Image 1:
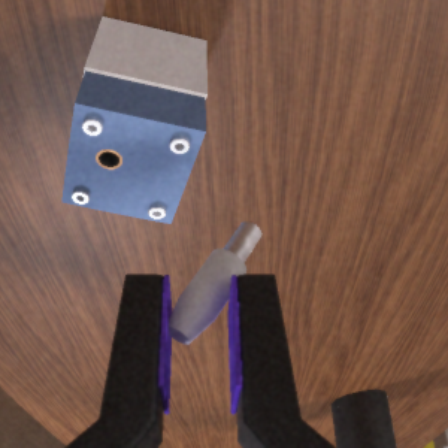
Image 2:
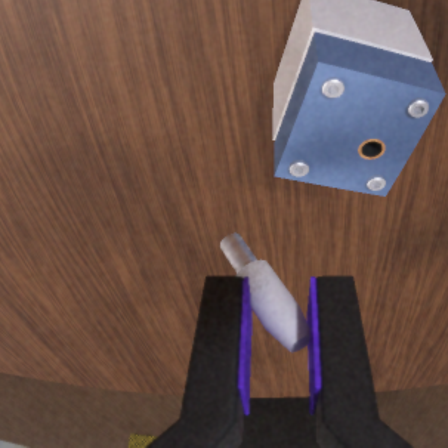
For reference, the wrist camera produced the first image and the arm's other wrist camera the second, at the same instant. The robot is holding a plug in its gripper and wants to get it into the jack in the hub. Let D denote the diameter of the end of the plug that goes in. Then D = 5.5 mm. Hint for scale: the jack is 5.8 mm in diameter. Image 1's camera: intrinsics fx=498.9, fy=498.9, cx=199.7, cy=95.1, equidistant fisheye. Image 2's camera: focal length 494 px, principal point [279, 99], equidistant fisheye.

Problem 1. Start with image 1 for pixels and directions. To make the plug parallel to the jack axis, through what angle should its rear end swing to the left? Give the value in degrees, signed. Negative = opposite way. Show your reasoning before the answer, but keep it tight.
Tip at [252, 227]
30 mm back along its center line: [180, 331]
If it were straight, that would be at [262, 349]
The difference has a component of 80.9 px to the left
At about 5.26 px/mm, that's 80.9 / 5.26 = 15.4 mm
Its rear end leans asin(15.4 / 30) = 31° that way, so its tip points to the right
=> -31
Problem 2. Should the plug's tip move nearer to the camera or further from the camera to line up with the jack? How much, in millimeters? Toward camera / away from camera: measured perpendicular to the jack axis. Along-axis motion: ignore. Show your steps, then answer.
Image 1: tip at [252, 227], jack at [109, 159]
Image 2: tip at [228, 239], jack at [371, 149]
Let g be the gap along the axis, d the offset away from image 1's camera, and s the offset to the right in image 1
s ≈ 35.9 mm
In image 1 it looks 9.2 mm out along the axis: 0.7 g + 0.7 d - 0.13 s = 9.2
In image 2 it looks 14.1 mm out along the axis: 0.69 g - 0.68 d - 0.24 s = 14.1
Solving: g = 26.4 mm, d = -6.6 mm
=> Further, 6.6 mm
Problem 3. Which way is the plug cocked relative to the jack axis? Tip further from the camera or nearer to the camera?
Nearer
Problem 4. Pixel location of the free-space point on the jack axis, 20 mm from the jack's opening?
[98, 216]
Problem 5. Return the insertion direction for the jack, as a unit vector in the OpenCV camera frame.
[0.00, -0.59, 0.80]
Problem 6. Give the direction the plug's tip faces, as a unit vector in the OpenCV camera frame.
[0.51, -0.51, 0.69]
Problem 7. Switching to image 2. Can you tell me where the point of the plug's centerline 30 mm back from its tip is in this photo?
[298, 339]
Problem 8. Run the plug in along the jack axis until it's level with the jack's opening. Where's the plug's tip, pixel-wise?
[236, 160]
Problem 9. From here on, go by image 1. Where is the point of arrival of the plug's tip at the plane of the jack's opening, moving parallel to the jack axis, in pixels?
[244, 148]
